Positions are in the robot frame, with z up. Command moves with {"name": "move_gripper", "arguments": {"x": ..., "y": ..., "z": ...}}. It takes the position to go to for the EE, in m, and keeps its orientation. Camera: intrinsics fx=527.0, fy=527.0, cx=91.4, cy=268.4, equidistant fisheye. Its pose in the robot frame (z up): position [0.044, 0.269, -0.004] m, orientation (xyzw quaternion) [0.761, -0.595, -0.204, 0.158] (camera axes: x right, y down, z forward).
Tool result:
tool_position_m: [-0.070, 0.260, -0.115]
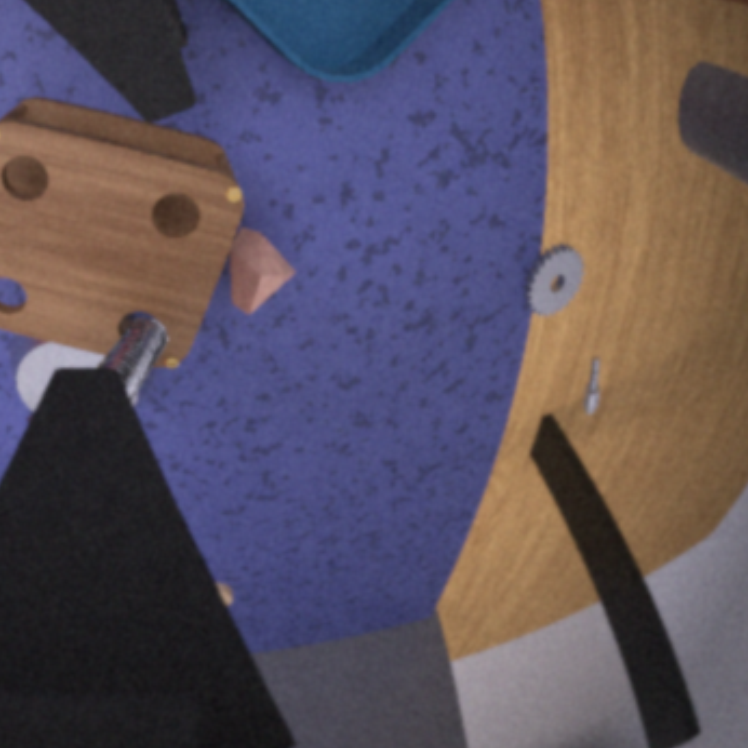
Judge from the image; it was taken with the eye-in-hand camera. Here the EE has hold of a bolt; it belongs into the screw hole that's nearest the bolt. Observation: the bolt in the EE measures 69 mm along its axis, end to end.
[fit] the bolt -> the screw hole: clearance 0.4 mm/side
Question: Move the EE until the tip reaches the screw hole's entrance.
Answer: {"name": "move_gripper", "arguments": {"x": -0.071, "y": 0.264, "z": -0.119}}
